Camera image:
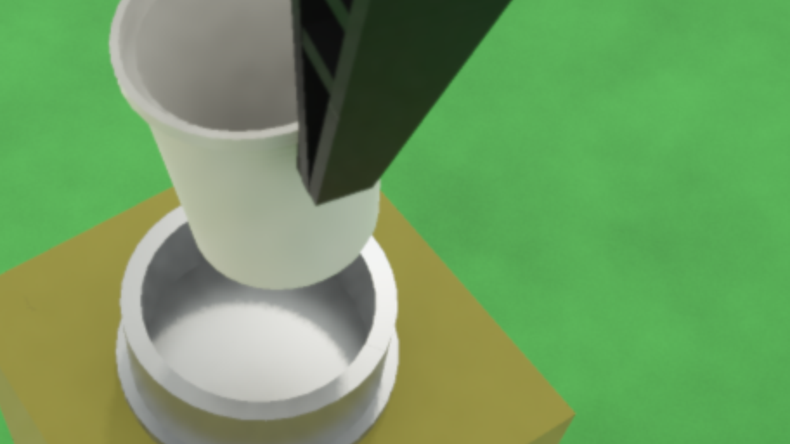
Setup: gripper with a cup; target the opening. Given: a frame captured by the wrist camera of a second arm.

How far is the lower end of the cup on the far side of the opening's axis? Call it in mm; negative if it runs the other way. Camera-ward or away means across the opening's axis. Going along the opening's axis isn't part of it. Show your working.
Lower end at (284, 210), opening at (258, 296)
Gap along the axis ≈ 20.0 mm
Pushed straight in, it lands at (279, 289)
Its miss has a component of 7.6 px to the far side
Scale that way ≈ 5.57 px/mm
Offset = 7.6 / 5.57 = 1.4 mm
Final answer: 1.4

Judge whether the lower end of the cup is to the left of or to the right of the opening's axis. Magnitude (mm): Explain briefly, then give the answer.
Lower end at (284, 210), opening at (258, 296)
Gap along the axis ≈ 20.0 mm
Pushed straight in, it lands at (279, 289)
Its miss has a component of 20.7 px right
Scale that way ≈ 6.58 px/mm
Offset = 20.7 / 6.58 = 3.1 mm
Final answer: right, 3.1 mm

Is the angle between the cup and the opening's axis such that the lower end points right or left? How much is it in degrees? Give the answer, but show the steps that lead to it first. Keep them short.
Lower end at (284, 210)
30 mm back along its center line: (258, 52)
If it were straight, that would be at (293, 51)
The difference has a component of 34.7 px left
At about 8.76 px/mm, that's 34.7 / 8.76 = 4.0 mm
Its top leans asin(4.0 / 30) = 8° that way, so its lower end points right
Final answer: right, 8°

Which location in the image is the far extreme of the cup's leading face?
(287, 137)

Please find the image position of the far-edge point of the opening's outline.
(263, 201)

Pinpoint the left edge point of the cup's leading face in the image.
(192, 214)

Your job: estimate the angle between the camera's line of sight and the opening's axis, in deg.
32°

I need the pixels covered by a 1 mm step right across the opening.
6.6

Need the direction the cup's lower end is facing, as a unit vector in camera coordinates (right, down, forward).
[0.14, 0.47, 0.87]

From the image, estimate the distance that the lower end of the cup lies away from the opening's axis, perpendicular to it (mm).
3.4 mm
